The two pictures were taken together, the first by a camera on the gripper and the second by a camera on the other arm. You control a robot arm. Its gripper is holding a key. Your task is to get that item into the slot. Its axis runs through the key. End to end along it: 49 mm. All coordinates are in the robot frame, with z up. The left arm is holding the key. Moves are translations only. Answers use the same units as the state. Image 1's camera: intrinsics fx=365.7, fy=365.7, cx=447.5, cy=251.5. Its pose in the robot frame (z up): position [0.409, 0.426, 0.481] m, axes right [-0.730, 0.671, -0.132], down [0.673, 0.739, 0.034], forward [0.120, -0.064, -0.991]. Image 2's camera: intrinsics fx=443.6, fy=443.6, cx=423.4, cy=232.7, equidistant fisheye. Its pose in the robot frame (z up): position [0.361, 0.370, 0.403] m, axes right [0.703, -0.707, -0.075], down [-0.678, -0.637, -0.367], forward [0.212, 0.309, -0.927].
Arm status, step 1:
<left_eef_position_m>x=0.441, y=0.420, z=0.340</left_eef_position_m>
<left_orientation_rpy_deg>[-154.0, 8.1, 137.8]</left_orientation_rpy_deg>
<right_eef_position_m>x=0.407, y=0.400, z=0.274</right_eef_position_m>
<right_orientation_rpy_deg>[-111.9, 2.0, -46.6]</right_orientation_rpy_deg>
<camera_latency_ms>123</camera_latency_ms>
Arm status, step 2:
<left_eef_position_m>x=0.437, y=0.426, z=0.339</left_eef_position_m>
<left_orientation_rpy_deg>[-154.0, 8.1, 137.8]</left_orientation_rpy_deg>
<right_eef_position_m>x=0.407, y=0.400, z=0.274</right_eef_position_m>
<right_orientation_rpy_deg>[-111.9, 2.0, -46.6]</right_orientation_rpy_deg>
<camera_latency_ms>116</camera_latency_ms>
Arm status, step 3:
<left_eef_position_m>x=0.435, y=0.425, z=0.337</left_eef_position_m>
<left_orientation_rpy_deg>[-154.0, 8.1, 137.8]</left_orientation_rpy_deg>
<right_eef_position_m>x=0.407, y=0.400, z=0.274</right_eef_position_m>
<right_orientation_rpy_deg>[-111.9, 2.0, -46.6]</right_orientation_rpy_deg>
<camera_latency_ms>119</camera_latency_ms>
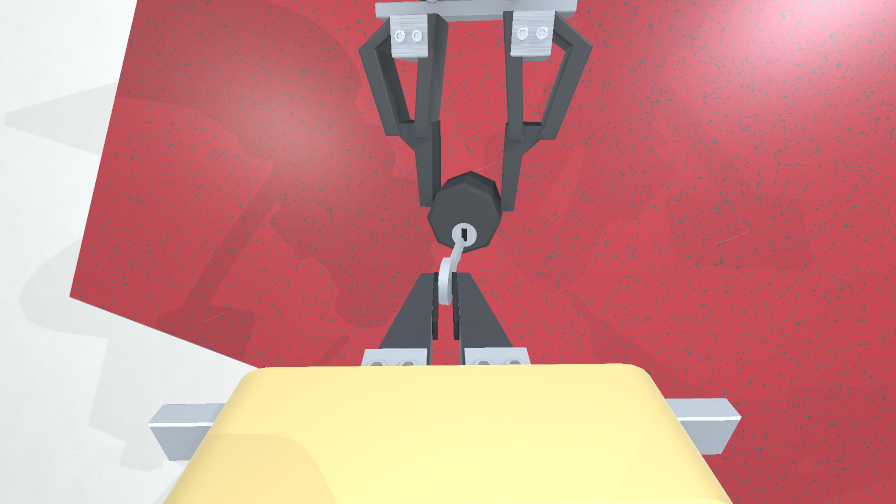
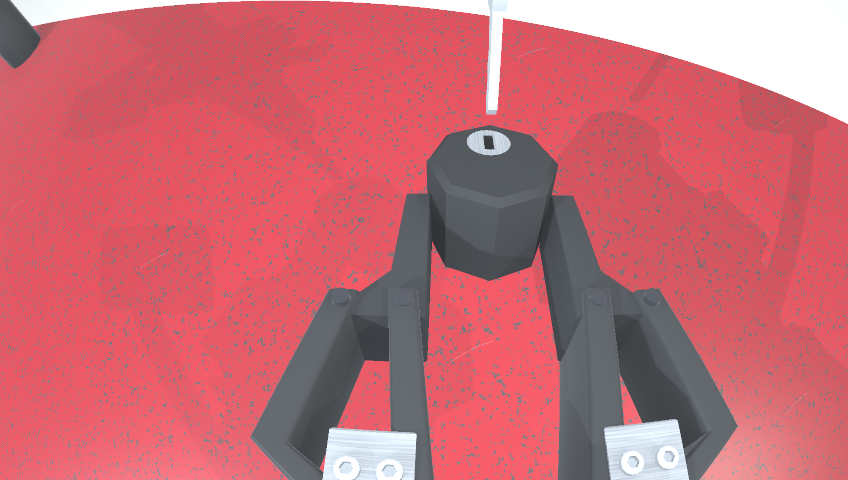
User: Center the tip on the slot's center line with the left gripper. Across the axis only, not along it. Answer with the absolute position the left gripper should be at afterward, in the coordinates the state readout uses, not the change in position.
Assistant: x=0.435, y=0.425, z=0.337
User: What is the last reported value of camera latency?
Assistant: 119 ms
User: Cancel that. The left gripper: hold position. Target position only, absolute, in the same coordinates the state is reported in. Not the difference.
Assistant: x=0.435, y=0.425, z=0.337
